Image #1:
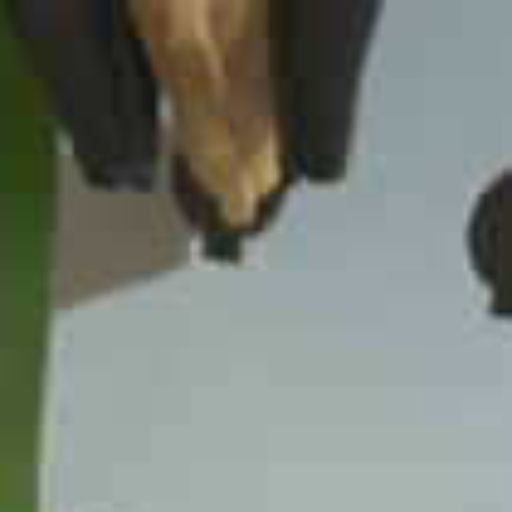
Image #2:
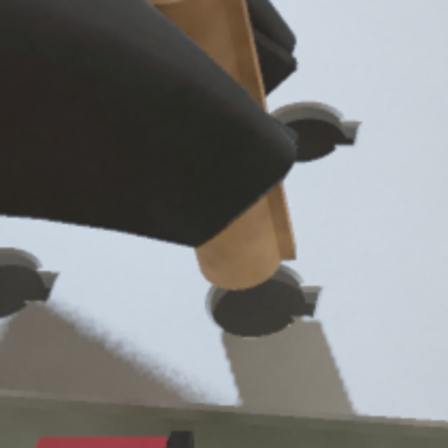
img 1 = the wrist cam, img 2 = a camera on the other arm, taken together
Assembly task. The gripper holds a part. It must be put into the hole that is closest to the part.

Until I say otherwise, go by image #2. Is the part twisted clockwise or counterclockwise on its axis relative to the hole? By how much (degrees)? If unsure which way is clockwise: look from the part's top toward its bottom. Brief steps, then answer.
Across its bottom, its midline runs from (197, 264) to (285, 256)
Matched to the hole, that would run from (198, 258) to (284, 262)
So it's rolled about 11° counterclockwise
So: counterclockwise, 11 deg
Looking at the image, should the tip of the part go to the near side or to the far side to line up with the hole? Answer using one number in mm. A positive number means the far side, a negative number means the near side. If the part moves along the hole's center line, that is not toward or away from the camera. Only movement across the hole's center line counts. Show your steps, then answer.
Image #2: bottom at (241, 260), hole at (256, 298)
Image #1: bottom at (238, 141), hole at (227, 172)
Let g be the gap along the axis, d the offset away from image #2's camera, and s the offset to the right in image #2
s ≈ -0.6 mm
In image #2 it looks 3.7 mm out along the axis: 0.69 g + 0.73 d = 3.7
In image #1 it looks 1.3 mm across the axis (right is positive): 1.0 d - 0.05 s = 1.3
Solving: g = 4.0 mm, d = 1.3 mm
So: -1.3
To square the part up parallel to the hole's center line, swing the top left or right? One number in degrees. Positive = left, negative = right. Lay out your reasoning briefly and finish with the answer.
Bottom at (241, 260)
20 mm back along its center line: (198, 94)
If it were straight, that would be at (203, 89)
The difference has a component of 5.8 px left
At about 12.4 px/mm, that's 5.8 / 12.4 = 0.5 mm
Its top leans asin(0.5 / 20) = 1° that way, so its bottom points right
So: -1
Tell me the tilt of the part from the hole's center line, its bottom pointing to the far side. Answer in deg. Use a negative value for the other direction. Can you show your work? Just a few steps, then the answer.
Bottom at (241, 260)
20 mm back along its center line: (198, 94)
If it were straight, that would be at (203, 89)
The difference has a component of 3.9 px to the near side
At about 7.78 px/mm, that's 3.9 / 7.78 = 0.5 mm
Its top leans asin(0.5 / 20) = 1° that way, so its bottom points to the far side
So: 1
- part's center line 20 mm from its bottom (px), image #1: (207, 20)
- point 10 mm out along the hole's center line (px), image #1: (217, 127)
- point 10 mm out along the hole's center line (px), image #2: (239, 222)
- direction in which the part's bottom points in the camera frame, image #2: [0.10, 0.61, 0.78]
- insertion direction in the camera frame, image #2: [0.09, 0.64, 0.76]
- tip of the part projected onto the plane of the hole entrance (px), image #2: (247, 290)
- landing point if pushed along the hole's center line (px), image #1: (241, 159)
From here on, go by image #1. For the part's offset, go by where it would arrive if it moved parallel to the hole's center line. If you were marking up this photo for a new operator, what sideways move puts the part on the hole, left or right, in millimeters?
Left, 1.1 mm
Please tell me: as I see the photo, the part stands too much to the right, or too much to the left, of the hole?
Too much to the right
